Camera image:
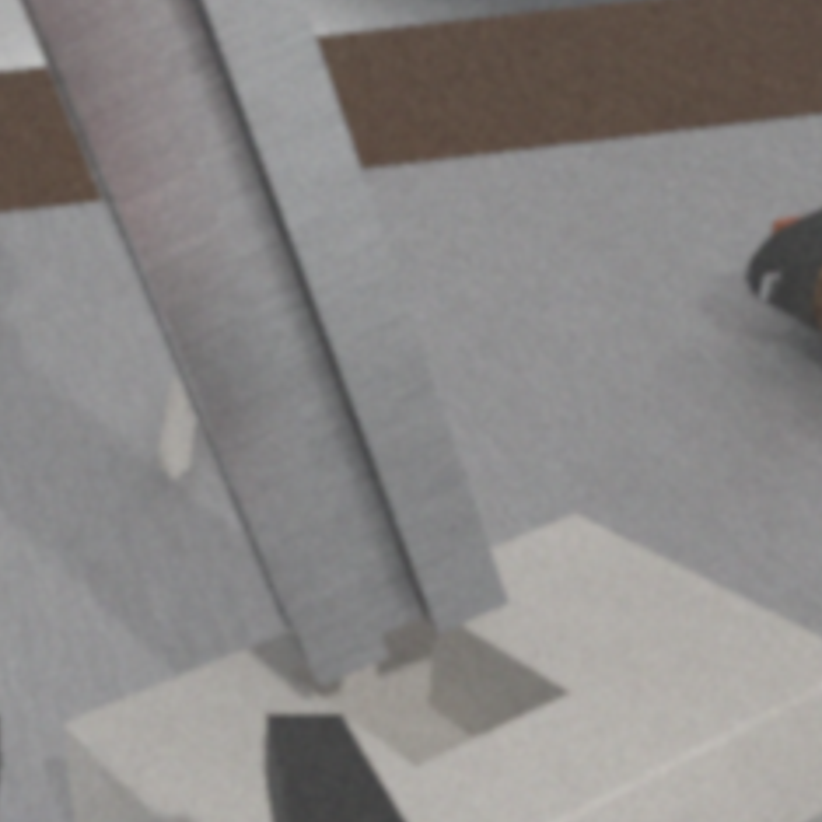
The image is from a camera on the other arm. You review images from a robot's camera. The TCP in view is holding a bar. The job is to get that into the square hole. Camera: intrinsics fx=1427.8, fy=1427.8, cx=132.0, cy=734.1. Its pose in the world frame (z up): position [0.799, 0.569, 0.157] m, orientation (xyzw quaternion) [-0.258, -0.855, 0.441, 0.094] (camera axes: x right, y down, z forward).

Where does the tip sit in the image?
(387, 612)

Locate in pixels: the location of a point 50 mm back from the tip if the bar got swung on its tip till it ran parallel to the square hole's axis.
(401, 297)

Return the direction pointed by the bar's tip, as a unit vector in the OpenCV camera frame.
[0.40, 0.82, 0.40]

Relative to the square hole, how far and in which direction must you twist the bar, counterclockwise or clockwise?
Twist it 23° counterclockwise.

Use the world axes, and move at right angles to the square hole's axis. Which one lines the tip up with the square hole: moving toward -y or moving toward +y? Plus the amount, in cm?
+y, 0.9 cm

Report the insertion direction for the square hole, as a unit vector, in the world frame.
[0.00, 0.00, -1.00]

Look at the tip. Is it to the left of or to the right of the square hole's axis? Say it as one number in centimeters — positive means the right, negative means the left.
-0.6

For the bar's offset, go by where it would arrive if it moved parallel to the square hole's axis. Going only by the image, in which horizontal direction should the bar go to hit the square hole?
Rightward

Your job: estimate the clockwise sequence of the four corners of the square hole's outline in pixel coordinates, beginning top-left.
(286, 671), (435, 608), (571, 692), (415, 766)

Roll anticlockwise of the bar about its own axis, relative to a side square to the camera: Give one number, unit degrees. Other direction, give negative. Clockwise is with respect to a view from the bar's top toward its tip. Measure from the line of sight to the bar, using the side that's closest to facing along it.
+7

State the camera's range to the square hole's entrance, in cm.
22.5 cm

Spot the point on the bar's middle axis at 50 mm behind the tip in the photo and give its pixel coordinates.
(271, 310)

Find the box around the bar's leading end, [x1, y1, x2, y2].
[280, 545, 509, 687]

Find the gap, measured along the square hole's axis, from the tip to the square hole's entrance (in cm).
0.8 cm

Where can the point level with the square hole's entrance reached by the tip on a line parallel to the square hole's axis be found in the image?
(385, 655)

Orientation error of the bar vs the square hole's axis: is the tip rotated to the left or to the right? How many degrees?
right, 21°

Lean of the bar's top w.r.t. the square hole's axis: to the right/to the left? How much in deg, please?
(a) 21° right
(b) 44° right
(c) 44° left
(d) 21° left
d

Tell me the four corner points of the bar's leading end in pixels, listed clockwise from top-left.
(280, 620), (447, 545), (509, 603), (319, 687)

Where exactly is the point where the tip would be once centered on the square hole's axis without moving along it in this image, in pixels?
(428, 638)

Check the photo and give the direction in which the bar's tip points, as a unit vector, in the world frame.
[-0.20, 0.32, -0.93]

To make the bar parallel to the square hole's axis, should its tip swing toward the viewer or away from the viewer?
away

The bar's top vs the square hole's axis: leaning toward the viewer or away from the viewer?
away

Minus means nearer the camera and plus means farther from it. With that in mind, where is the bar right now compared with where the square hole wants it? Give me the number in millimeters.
+7 mm

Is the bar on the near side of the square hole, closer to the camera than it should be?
No
